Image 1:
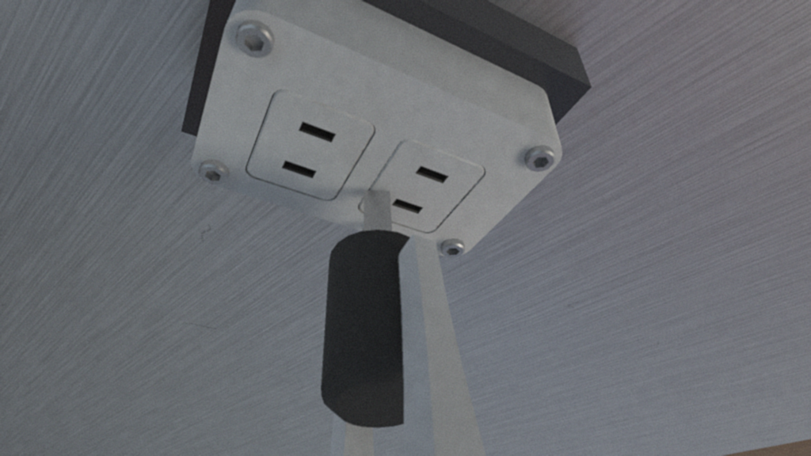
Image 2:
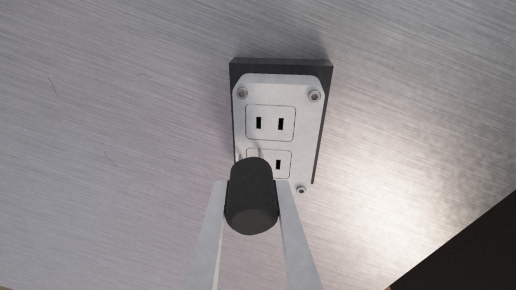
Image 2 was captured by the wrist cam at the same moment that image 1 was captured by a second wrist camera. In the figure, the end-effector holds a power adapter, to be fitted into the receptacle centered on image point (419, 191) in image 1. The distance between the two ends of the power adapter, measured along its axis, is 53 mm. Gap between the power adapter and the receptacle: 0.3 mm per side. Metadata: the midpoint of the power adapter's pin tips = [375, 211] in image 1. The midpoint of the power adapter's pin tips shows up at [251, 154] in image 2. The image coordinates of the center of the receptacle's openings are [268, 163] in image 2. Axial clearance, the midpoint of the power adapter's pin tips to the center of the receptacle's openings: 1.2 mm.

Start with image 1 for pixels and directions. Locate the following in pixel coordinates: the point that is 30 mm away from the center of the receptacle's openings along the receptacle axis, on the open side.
[421, 296]
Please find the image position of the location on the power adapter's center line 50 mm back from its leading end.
[380, 392]
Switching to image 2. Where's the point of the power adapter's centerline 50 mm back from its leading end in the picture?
[251, 218]
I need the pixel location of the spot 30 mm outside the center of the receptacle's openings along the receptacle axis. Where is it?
[263, 197]
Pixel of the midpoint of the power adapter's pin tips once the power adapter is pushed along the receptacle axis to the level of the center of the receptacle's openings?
[251, 153]
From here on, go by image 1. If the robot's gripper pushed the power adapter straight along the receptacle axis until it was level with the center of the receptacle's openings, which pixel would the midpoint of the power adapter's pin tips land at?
[375, 207]
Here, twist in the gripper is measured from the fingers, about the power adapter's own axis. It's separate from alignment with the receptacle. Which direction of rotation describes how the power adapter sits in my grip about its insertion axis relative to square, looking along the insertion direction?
Counterclockwise
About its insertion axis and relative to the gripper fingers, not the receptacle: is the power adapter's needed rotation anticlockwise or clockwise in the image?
clockwise
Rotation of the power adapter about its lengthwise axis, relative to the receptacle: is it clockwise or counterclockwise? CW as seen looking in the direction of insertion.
Counterclockwise
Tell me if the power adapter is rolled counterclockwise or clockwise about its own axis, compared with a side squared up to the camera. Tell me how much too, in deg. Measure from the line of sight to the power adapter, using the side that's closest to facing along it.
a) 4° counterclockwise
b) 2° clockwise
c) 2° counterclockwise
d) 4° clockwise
d
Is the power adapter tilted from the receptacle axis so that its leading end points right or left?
Left
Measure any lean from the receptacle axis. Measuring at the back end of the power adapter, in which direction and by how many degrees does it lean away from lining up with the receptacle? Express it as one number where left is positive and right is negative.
-3°
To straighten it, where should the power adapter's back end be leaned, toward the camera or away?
It should be leaned away from the camera.
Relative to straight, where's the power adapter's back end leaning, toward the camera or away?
It's leaning toward the camera.
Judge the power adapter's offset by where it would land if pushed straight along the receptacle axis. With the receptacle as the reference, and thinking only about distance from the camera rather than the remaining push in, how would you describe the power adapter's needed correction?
Closer to the camera
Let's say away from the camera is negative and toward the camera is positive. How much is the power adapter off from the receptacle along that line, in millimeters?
-6.5 mm
